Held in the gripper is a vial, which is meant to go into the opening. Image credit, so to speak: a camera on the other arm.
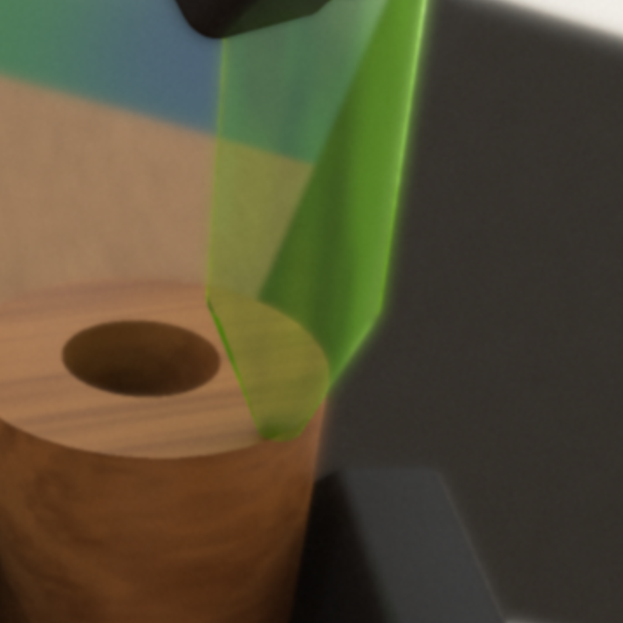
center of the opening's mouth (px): (140, 356)
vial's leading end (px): (278, 430)
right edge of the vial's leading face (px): (299, 432)
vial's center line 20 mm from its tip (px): (318, 53)
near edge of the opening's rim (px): (132, 396)
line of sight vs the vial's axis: 59 degrees
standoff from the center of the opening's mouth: 0 mm
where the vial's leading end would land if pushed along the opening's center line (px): (278, 433)
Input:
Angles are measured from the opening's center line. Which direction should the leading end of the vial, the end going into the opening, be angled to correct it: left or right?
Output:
left
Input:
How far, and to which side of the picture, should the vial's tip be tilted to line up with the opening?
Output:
2° to the left
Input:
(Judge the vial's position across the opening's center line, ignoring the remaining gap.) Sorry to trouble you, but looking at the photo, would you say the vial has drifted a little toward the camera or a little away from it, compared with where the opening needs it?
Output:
toward
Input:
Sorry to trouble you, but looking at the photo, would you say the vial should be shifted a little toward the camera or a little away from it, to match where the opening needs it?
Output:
away
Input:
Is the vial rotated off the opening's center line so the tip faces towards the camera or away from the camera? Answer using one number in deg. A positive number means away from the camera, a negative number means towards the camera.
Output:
-1
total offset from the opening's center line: 11 mm
